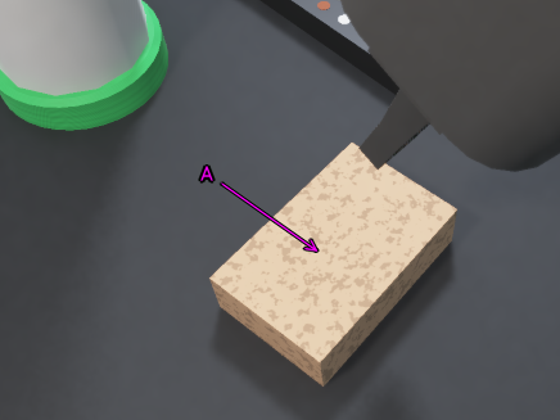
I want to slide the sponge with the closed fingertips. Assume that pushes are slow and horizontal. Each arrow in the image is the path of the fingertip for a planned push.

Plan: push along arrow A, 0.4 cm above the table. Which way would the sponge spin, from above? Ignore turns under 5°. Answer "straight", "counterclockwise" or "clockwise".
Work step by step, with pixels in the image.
The push goes from (222, 183) to (316, 250).
In the image, it goes mostly right.
The center of mass is at (338, 258). Projected to the push's height, it's at (339, 268).
The push's line passes through the center of mass.
Pushing right, through the center of mass, slides it with almost no turn.
Answer: straight
